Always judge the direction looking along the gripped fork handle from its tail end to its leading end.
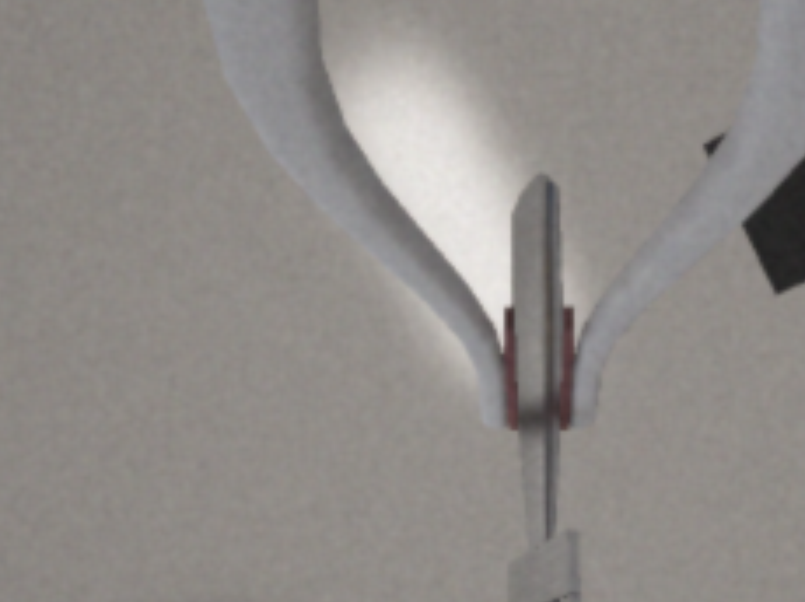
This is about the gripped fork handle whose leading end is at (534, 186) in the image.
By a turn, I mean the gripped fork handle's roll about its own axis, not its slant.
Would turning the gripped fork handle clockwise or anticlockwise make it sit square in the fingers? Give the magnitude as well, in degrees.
Anticlockwise, 31°
